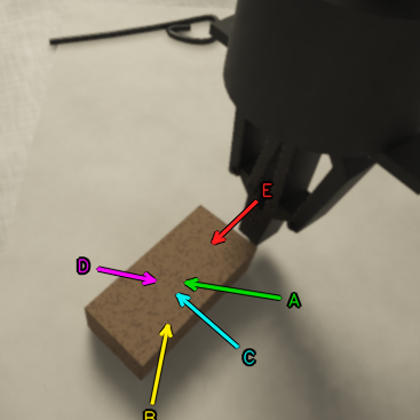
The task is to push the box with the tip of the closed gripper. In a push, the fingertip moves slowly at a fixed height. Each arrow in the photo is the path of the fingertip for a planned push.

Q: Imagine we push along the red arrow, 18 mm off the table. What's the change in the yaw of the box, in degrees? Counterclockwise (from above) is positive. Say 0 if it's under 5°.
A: 0
